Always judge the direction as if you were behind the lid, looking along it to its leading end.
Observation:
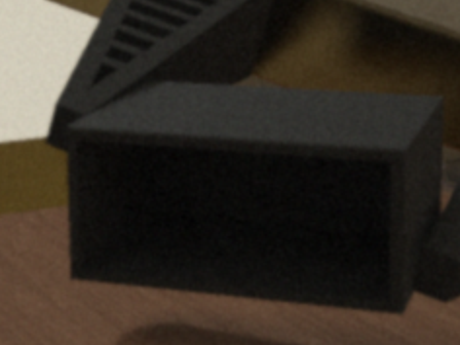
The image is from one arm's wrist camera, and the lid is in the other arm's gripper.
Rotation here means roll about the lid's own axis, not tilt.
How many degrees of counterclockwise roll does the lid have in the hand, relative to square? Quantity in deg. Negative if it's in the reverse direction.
-17.1

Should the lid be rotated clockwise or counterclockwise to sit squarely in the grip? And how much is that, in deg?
17.1 degrees counterclockwise
